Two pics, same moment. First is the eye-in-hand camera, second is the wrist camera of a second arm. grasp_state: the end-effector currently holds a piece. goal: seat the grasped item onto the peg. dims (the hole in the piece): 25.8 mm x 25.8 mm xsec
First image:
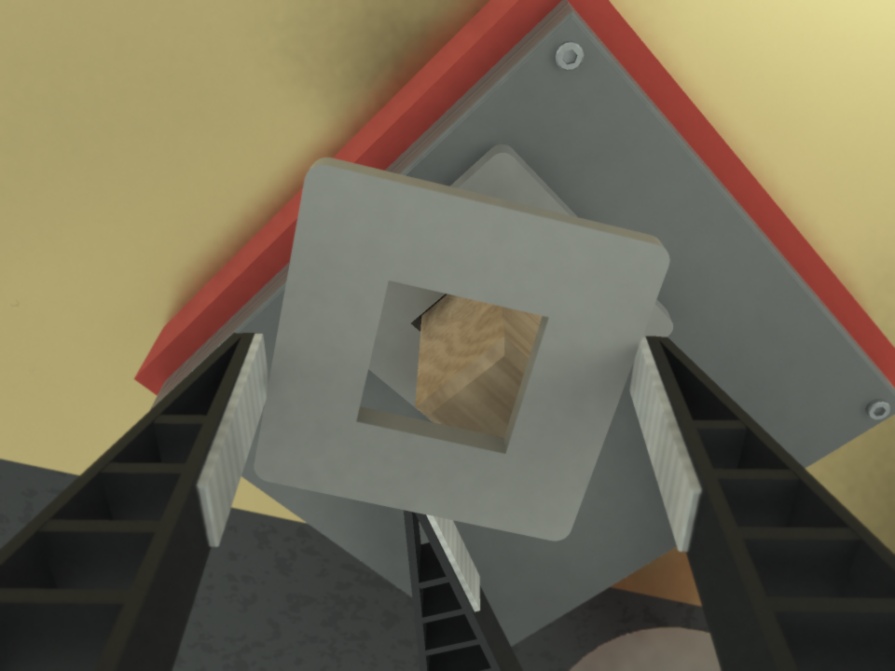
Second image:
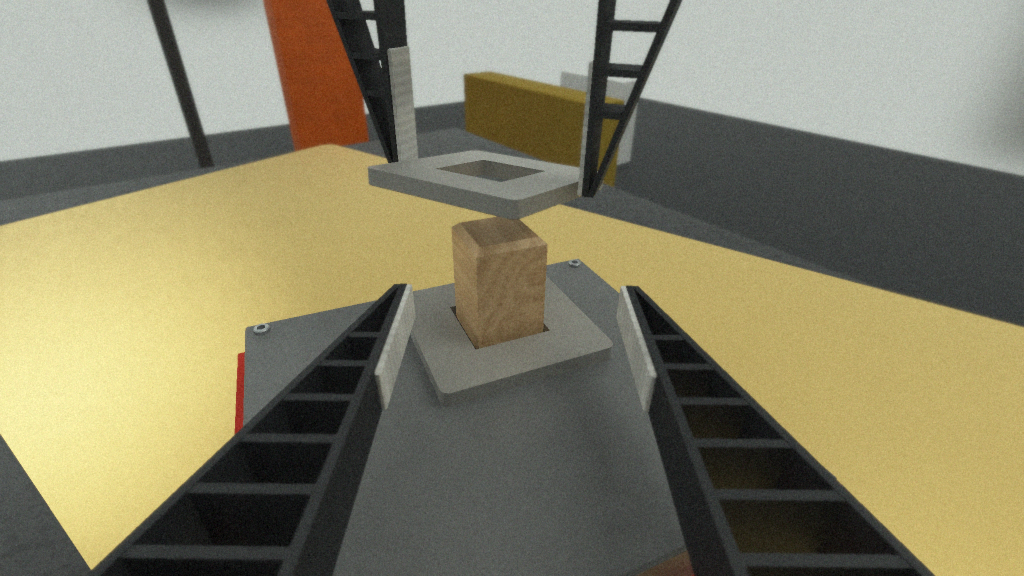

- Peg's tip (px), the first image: (500, 415)
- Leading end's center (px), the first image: (449, 357)
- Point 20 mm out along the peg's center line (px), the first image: (505, 488)
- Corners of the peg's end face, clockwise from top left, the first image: (429, 414), (504, 356), (571, 416), (497, 469)
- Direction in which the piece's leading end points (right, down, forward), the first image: [0.01, -0.41, 0.91]
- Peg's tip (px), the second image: (497, 229)
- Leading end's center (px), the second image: (490, 186)
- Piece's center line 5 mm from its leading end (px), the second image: (491, 170)
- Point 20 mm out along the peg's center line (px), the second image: (497, 164)
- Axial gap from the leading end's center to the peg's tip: 6.7 mm
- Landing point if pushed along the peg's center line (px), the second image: (491, 205)
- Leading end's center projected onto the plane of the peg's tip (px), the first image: (450, 336)

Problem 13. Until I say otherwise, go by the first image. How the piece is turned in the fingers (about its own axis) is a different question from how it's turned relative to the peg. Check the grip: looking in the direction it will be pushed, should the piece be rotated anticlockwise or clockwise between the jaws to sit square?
It should be rotated anticlockwise between the jaws.

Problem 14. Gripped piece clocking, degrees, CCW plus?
-13.3°

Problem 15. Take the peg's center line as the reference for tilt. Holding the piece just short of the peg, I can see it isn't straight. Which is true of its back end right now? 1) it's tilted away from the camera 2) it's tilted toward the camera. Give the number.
2

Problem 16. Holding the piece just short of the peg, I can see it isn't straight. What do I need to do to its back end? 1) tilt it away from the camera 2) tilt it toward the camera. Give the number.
1

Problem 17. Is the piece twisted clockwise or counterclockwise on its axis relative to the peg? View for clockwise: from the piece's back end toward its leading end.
Counterclockwise

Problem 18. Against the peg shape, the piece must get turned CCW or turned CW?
CW

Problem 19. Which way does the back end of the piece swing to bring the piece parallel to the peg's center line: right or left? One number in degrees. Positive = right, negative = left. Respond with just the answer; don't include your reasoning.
-0.5

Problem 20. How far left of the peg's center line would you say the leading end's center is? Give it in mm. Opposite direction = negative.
8.6

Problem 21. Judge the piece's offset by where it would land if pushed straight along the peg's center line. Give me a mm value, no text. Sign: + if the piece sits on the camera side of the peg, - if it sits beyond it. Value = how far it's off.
17.5

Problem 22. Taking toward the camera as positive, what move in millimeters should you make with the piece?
-17.5 mm

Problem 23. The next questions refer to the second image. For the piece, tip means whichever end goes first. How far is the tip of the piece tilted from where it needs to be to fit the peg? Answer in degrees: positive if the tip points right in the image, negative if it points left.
-3.0°
